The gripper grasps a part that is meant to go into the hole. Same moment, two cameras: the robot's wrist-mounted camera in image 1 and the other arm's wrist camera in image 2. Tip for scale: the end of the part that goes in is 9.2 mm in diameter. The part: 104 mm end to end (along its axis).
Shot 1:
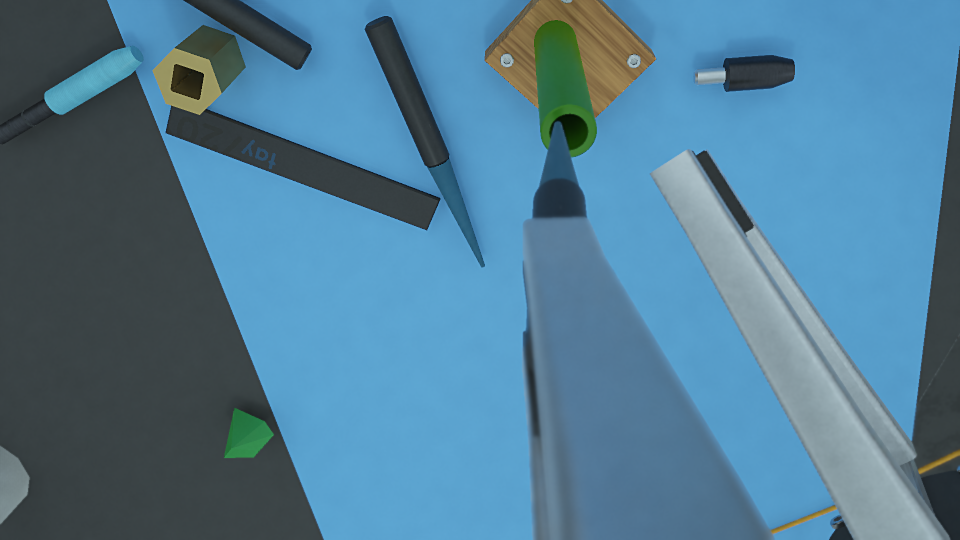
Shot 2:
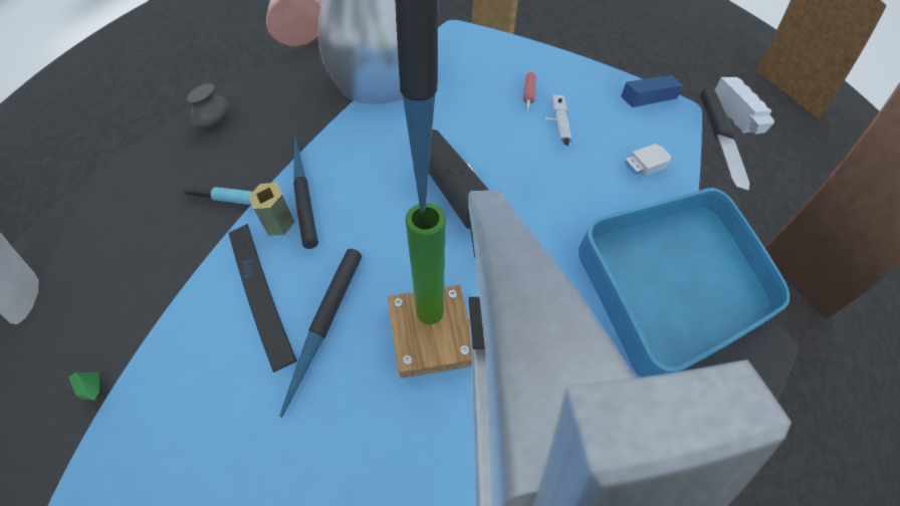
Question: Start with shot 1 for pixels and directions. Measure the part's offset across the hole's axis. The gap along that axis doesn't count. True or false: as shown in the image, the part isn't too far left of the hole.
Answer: False
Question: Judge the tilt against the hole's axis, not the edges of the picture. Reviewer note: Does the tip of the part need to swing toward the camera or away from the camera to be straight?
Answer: The tip needs to swing 4° toward the camera.
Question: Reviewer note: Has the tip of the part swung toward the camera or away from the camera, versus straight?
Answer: The tip has swung 4° away from the camera.
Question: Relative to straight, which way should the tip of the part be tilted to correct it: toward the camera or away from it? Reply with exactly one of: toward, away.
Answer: toward
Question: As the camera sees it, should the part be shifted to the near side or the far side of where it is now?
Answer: the far side
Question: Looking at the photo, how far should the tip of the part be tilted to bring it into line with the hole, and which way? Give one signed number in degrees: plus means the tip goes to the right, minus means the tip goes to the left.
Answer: -2°
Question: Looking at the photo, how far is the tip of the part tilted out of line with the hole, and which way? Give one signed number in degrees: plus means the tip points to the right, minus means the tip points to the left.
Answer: 2°
